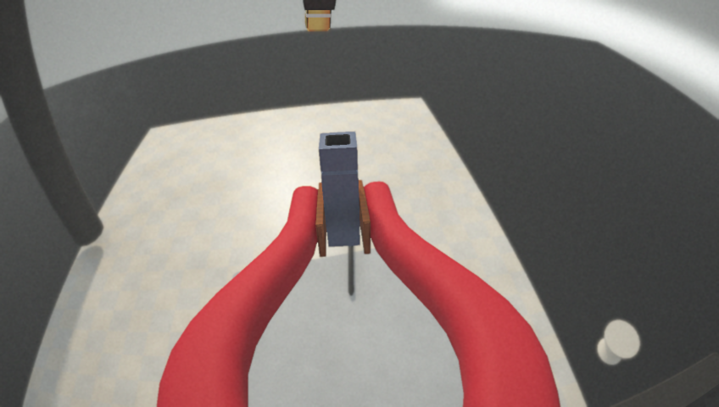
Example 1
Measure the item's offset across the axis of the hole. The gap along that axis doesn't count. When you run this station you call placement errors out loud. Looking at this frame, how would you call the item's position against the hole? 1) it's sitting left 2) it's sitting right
1
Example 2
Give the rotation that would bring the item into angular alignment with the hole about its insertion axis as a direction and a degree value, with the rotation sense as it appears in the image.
clockwise 8.3 deg
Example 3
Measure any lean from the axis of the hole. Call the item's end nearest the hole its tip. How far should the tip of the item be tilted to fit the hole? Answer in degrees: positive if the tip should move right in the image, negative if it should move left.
+5.6°
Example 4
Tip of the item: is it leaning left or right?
Left.
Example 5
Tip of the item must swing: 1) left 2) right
2
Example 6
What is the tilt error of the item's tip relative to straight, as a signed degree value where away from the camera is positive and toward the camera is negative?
+12.1°
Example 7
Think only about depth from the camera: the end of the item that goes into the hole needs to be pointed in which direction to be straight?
Toward the camera
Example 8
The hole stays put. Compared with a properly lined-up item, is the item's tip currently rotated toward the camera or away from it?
The tip is rotated 12.1° away from the camera.
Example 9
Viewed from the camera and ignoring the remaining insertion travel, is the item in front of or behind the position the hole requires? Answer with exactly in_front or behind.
behind
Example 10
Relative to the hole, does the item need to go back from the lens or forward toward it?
Forward toward the lens, 1.1 mm.
